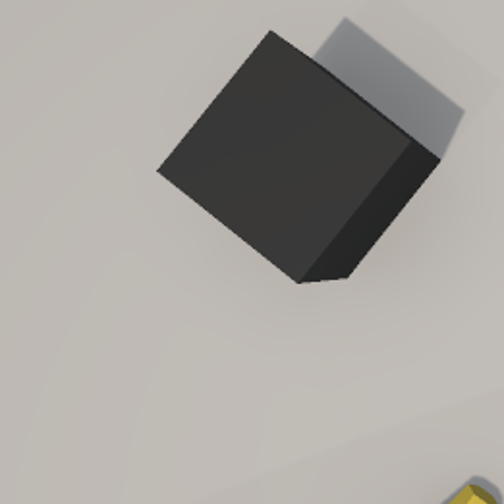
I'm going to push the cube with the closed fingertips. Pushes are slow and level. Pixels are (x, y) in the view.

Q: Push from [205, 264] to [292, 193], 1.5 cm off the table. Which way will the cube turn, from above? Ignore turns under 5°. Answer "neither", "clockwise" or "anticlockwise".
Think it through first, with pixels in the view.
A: In the view, it goes mostly right.
The center of mass is at [312, 165]. Projected to the push's height, it's at [321, 168].
The push's line passes through the center of mass.
Pushing right, through the center of mass, slides it with almost no turn.
Answer: neither
